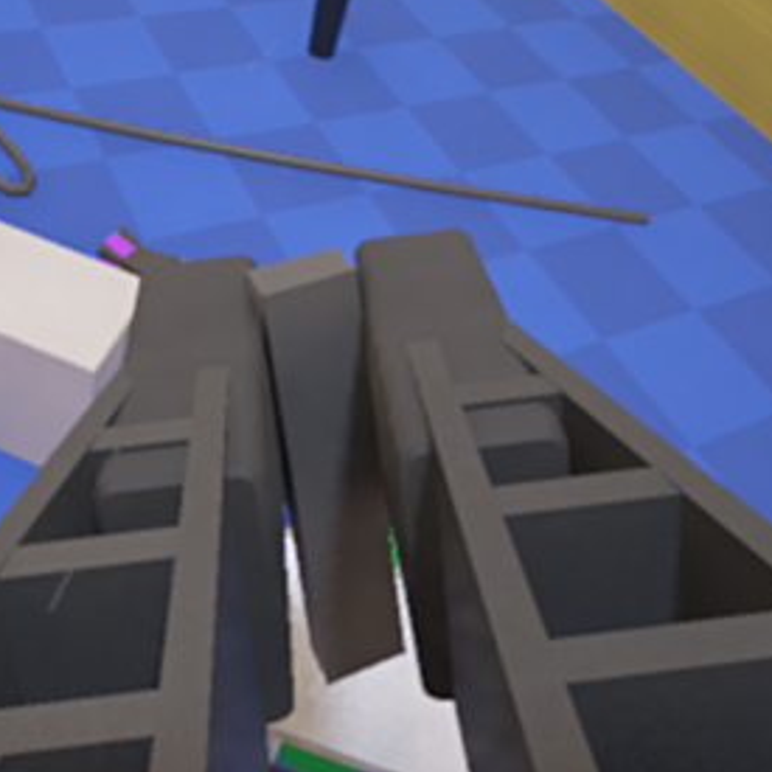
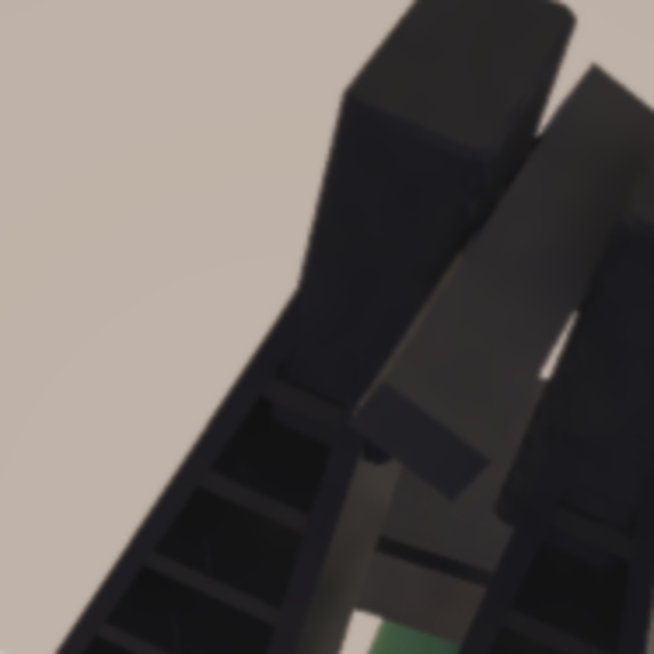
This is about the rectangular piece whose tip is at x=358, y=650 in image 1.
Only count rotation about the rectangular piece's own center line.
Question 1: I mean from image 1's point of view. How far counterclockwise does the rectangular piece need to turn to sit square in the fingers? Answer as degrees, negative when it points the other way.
-17

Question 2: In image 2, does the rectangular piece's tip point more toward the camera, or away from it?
toward
